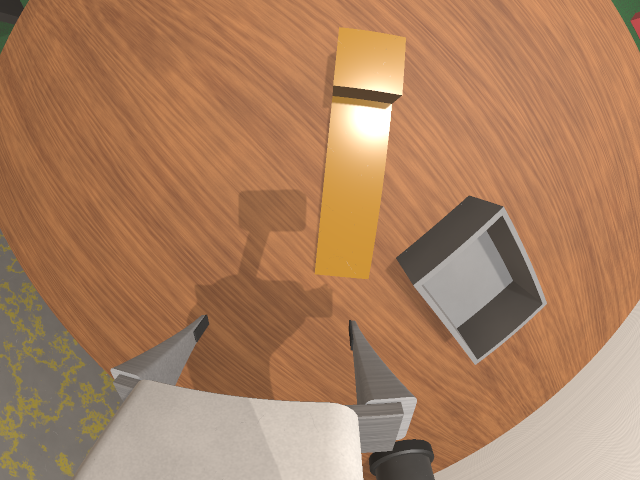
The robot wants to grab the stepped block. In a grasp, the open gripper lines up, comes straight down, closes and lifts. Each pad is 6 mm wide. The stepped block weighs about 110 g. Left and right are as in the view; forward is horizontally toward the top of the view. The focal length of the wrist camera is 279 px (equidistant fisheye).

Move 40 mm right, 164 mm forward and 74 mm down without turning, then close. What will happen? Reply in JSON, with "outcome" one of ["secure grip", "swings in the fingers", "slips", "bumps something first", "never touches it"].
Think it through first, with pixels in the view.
Open fingertips: (291, 51) and (398, 53)
Their height above the table: 6 mm
Way in: clear.
The fingers overlap it by 33 mm from their tips.
Width at the pads: 40 mm
Once gripped, the pads press on it head-on.
Weight: about 110 g
Center of mass: (360, 127), 59 mm horizontally from the middle of where it's gripped
The pads can hold that.
Answer: {"outcome": "secure grip"}
